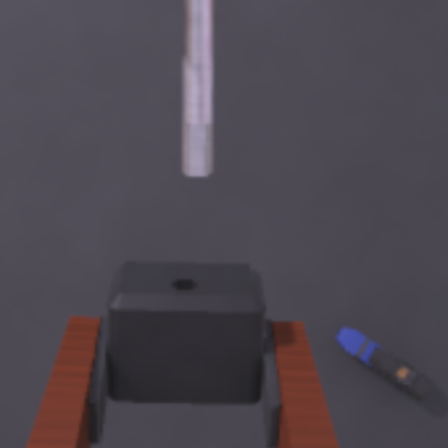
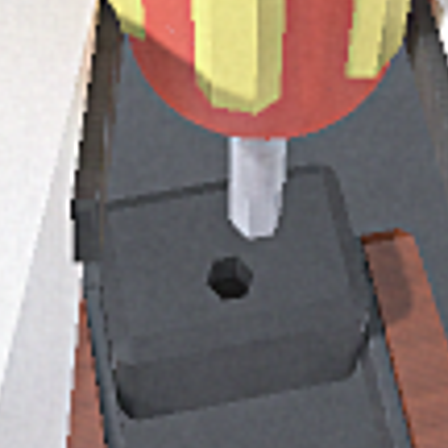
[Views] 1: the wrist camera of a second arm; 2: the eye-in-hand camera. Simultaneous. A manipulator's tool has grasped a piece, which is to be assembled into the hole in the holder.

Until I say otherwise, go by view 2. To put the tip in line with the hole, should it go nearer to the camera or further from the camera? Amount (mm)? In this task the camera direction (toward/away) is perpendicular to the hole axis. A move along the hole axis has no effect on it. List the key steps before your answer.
View 2: tip at [255, 216], hole at [229, 278]
View 1: tip at [197, 173], hole at [184, 284]
Let g be the gap along the axis, d the offset away from view 2's camera, and s the offset to the right in view 2
s ≈ 2.5 mm
In view 2 it looks 5.9 mm out along the axis: 0.36 g + 0.93 d - 0.02 s = 5.9
In view 1 it looks 19.8 mm out along the axis: 0.9 g + 0.42 d - 0.1 s = 19.8
Solving: g = 23.5 mm, d = -2.7 mm
Answer: Further, 2.7 mm
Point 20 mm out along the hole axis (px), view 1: [186, 186]
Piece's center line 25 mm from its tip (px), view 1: [198, 35]
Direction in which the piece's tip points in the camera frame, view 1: [-0.01, 0.94, 0.35]
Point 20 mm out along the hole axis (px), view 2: [231, 204]
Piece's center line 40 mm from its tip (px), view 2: [261, 24]
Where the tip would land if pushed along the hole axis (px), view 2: [251, 302]
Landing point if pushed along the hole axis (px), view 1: [194, 292]
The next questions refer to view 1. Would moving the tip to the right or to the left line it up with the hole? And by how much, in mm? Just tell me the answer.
Left, 1.8 mm
